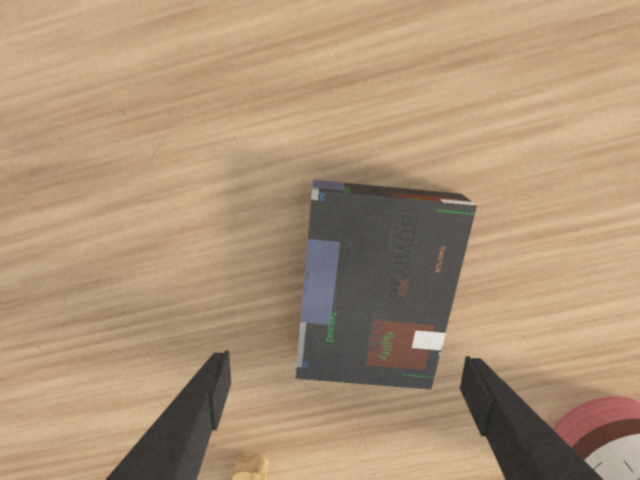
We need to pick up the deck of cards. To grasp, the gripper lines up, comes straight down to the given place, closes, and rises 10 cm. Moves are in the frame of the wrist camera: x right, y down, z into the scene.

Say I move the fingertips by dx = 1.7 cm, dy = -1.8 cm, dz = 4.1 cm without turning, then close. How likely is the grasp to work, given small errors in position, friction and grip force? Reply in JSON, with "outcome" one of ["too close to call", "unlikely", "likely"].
{"outcome": "too close to call"}

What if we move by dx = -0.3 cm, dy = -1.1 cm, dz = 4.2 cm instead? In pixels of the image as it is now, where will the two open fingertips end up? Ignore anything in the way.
(245, 311) and (419, 314)

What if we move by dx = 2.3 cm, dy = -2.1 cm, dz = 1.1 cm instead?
(303, 299) and (516, 303)

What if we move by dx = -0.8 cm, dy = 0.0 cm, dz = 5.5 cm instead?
(240, 329) and (402, 332)
